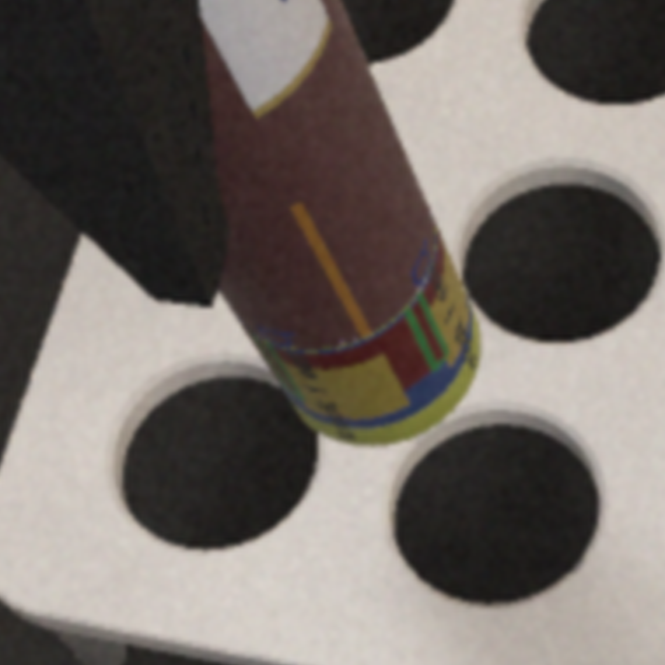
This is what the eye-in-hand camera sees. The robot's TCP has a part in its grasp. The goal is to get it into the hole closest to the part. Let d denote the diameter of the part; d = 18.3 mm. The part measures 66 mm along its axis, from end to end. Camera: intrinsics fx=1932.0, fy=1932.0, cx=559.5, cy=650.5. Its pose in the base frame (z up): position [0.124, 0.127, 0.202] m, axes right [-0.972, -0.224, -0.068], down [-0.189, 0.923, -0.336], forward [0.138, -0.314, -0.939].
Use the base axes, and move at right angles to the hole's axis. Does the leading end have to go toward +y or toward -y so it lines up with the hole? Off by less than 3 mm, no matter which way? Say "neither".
+y
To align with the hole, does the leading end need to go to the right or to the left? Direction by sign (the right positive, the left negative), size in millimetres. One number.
6
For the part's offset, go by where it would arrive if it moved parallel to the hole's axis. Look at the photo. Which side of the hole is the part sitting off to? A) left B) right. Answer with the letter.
A
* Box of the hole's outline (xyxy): [388, 406, 599, 601]
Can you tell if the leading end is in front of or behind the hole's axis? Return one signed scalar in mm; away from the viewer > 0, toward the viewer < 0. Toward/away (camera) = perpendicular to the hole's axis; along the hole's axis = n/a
8
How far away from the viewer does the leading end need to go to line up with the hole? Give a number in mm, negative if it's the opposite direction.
-8
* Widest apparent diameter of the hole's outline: 213 px
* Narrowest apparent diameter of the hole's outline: 193 px
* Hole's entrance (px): [493, 502]
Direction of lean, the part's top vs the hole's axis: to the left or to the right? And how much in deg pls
Left, 5.9°
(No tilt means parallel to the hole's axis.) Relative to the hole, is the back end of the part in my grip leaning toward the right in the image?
No
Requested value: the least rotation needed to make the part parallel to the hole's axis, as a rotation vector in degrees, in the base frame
[1, -6, 0]
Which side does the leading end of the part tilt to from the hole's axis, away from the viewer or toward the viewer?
Toward
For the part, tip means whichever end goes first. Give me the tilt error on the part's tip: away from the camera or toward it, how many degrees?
Toward the camera, 2.2°
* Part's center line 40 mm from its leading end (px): [236, 84]
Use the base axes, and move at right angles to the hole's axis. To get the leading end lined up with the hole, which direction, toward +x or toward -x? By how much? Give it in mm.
-x, 9 mm
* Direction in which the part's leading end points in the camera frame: [0.18, 0.34, 0.92]
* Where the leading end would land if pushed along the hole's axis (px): [414, 453]
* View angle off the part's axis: 32.6°
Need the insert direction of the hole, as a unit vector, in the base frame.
[0.00, 0.00, -1.00]
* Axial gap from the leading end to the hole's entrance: 20 mm
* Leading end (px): [383, 356]
